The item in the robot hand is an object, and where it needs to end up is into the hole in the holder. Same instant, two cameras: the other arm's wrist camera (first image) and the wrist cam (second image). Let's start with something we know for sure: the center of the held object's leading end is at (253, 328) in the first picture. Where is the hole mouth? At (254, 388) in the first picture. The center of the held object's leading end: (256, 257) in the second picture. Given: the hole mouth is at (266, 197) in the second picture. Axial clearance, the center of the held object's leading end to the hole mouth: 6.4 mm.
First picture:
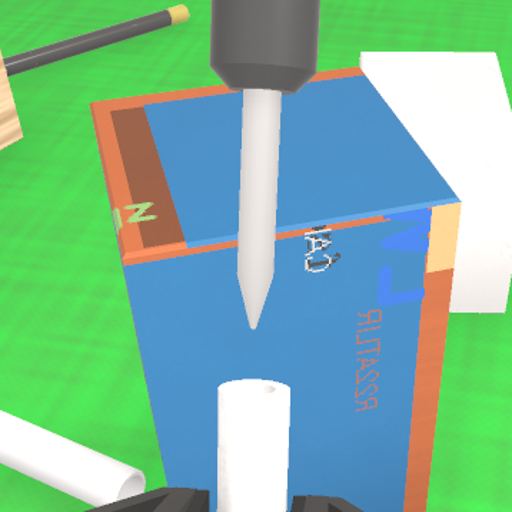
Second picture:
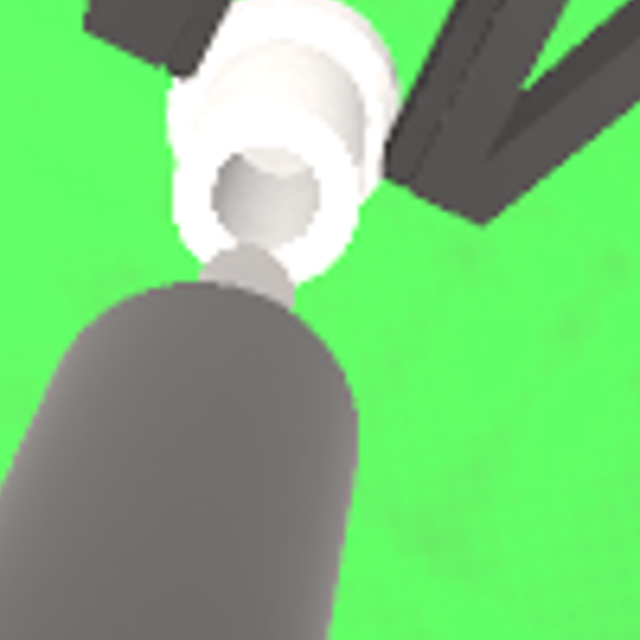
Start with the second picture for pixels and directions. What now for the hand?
Move the object 1.2 mm toward the top of the picture. Then slide it straight in.
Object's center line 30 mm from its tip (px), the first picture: (264, 33)
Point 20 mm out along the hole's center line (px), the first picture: (258, 201)
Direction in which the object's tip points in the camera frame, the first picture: [-0.06, 0.97, 0.24]
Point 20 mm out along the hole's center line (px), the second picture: (243, 301)
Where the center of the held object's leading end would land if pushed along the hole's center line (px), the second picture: (263, 225)
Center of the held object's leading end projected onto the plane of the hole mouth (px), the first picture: (251, 385)
